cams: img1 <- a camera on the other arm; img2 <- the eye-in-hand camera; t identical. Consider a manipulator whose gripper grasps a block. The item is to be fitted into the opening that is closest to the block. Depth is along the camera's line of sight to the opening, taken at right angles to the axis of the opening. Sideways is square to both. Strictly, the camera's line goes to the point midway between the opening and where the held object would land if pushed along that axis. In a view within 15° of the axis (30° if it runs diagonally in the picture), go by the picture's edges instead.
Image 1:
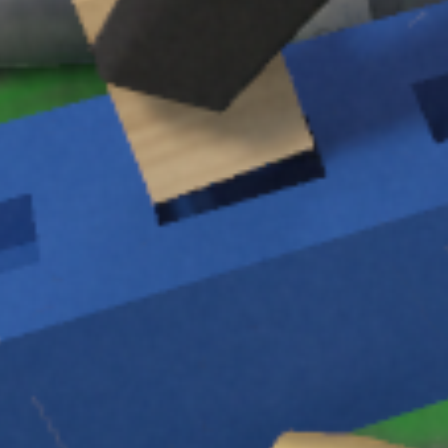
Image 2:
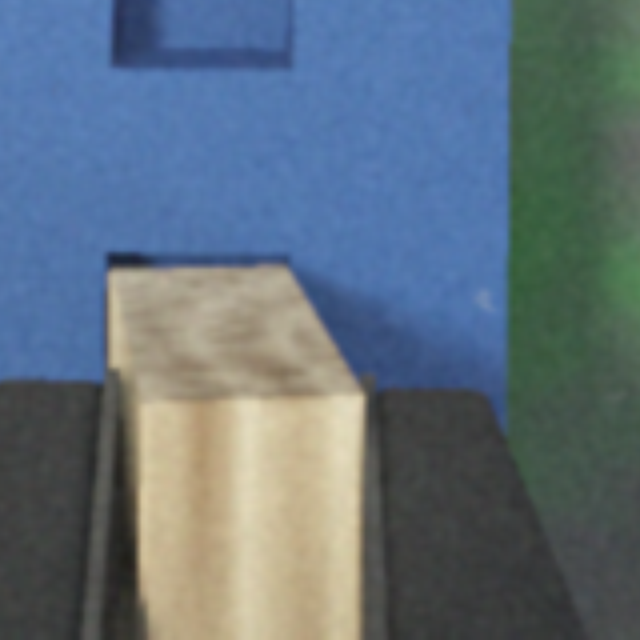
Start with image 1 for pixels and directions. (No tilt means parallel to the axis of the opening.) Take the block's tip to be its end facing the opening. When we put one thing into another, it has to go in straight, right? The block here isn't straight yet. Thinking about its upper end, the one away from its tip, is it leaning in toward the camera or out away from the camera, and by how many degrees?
Out away from the camera, 5 degrees.
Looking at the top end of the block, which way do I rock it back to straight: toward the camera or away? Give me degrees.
Toward the camera, 5°
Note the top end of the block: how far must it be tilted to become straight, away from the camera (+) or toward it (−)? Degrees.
-5°
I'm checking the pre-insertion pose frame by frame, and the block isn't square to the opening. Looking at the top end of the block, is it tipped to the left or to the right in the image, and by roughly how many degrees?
To the left, about 4°
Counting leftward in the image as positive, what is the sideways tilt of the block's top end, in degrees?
4°
